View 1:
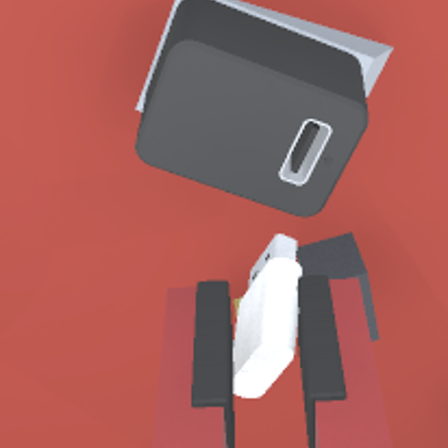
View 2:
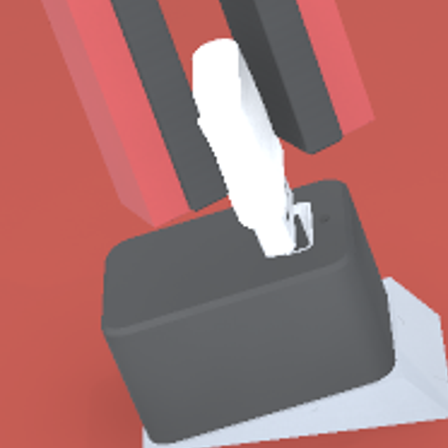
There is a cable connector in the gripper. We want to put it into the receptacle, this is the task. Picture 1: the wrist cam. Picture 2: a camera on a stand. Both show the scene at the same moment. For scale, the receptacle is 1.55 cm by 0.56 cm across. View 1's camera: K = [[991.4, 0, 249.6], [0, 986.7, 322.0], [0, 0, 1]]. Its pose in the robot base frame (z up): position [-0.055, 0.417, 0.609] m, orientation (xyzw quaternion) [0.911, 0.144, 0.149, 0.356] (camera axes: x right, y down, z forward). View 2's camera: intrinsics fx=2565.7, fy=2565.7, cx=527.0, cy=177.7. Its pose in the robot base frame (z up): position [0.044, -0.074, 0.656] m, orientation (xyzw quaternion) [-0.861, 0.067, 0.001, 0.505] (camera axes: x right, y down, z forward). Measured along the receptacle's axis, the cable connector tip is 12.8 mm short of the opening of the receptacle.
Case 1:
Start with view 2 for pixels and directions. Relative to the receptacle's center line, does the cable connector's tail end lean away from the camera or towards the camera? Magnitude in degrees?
10.9 deg towards

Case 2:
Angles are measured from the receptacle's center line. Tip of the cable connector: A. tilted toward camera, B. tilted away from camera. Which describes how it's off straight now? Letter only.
B

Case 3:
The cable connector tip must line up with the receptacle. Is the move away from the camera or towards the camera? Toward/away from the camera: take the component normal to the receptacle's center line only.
away

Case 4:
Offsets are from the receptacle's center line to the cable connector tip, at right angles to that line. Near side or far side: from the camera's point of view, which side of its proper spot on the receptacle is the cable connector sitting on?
Near side

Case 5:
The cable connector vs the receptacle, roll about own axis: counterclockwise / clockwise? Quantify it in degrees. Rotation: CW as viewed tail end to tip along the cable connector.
3.1 deg clockwise

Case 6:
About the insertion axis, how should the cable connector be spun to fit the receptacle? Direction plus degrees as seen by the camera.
CCW 3.1°

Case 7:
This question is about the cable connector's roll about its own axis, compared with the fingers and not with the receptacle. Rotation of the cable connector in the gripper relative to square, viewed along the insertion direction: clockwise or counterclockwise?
Clockwise

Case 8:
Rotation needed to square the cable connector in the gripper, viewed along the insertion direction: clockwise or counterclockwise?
Counterclockwise

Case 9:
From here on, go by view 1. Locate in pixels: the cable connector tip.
(273, 256)

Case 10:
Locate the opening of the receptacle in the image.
(304, 152)

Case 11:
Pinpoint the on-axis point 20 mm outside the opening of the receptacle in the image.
(307, 202)

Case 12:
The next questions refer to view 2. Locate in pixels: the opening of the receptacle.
(294, 228)

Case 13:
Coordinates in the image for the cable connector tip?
(279, 224)

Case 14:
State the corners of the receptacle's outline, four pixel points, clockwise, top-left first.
(277, 211), (307, 202), (311, 246), (280, 255)

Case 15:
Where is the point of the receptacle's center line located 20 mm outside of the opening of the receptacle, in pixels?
(257, 132)

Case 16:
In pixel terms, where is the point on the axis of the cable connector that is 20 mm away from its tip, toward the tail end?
(240, 136)

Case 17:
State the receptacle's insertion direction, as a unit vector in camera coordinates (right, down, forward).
[0.27, 0.83, 0.49]

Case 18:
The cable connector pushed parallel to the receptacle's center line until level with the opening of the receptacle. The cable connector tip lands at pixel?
(303, 287)

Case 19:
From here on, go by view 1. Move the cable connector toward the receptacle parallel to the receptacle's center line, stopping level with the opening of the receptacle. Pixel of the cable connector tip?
(273, 224)
